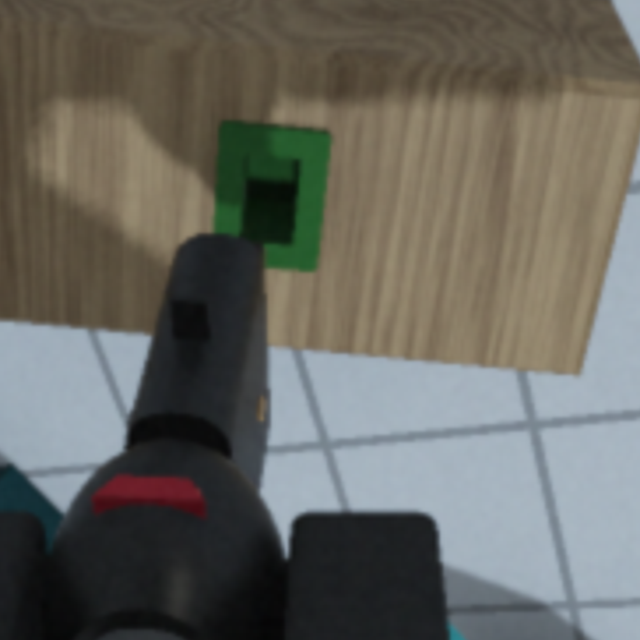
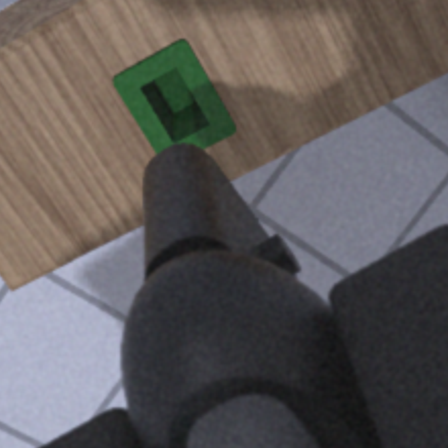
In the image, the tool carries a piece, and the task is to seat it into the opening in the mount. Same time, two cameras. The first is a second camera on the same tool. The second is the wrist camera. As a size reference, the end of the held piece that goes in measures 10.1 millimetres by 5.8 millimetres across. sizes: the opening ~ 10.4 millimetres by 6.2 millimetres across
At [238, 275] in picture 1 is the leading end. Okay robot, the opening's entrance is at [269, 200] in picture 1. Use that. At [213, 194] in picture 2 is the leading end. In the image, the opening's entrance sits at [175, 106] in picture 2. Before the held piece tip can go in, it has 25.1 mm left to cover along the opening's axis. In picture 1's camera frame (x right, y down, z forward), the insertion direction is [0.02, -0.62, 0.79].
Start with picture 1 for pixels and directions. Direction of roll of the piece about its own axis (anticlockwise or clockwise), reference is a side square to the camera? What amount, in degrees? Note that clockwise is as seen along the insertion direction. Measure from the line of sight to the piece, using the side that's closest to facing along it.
anticlockwise, 13°

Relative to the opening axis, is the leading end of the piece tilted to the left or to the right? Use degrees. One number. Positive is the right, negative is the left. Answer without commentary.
2

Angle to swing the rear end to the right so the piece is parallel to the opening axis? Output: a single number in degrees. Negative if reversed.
2

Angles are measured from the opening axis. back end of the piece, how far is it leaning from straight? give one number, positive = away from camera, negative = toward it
+5°

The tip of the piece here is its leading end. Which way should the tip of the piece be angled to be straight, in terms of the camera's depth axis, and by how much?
Away from the camera, 5°

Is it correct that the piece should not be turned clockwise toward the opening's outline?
No

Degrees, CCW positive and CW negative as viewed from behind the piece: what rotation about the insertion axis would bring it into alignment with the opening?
-6°

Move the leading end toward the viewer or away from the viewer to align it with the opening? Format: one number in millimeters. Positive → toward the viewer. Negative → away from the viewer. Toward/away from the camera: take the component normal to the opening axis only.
-3

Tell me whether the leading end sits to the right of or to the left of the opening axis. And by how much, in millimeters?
left, 2 mm

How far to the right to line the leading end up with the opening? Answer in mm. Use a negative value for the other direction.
2
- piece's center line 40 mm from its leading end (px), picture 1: [179, 565]
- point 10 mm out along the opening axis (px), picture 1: [265, 240]
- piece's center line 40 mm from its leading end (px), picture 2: [252, 372]
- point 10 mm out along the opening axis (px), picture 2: [178, 132]
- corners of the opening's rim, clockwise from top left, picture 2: [139, 87], [176, 67], [210, 124], [173, 144]
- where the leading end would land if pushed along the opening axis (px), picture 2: [199, 118]
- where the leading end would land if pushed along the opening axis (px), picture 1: [252, 169]
